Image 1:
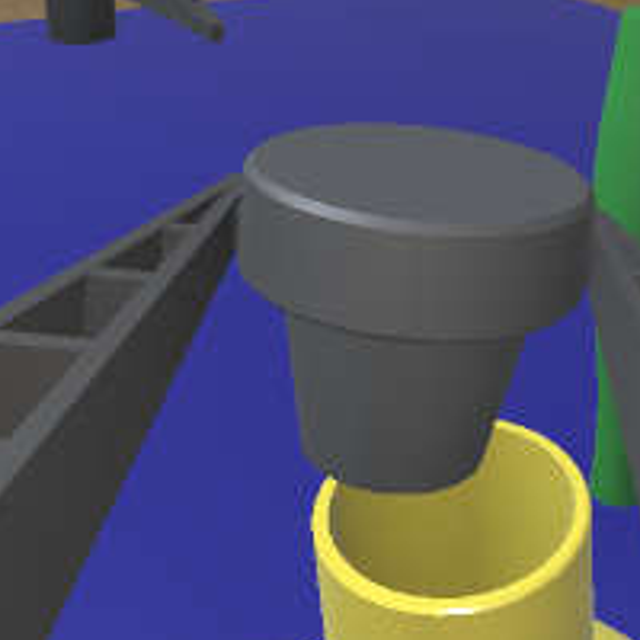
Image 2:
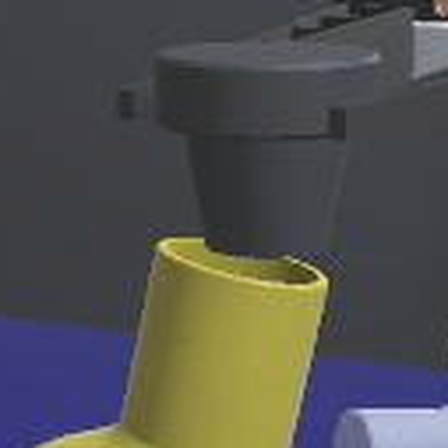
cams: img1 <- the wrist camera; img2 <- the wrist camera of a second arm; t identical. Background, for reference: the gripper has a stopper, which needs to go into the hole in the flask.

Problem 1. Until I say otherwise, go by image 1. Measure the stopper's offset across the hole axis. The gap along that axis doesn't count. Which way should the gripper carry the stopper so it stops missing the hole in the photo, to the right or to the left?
It should carry it to the right.
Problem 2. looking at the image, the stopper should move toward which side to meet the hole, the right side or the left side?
the right side
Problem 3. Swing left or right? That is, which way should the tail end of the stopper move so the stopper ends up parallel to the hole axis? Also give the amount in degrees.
left, 10°
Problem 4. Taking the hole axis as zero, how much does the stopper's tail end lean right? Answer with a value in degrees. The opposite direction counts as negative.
10
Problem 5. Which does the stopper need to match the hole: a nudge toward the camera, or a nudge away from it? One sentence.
It needs a nudge toward the camera.
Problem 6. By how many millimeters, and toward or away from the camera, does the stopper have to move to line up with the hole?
5.5 mm toward the camera.
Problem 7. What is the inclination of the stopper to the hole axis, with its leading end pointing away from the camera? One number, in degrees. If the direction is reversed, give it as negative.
-7
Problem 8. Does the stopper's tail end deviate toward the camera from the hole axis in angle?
no
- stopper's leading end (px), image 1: [393, 442]
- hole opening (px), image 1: [451, 501]
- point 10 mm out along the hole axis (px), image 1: [446, 433]
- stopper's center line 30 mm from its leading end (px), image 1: [417, 216]
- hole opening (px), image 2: [243, 261]
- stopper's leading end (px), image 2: [266, 245]
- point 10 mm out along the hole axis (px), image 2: [254, 211]
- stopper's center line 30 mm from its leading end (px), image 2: [267, 86]
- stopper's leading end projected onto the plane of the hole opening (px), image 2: [259, 273]
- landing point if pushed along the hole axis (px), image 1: [396, 477]
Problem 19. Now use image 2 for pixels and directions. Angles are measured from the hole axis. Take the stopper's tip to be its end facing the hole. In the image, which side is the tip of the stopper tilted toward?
Right
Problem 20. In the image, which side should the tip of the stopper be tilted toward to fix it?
Left
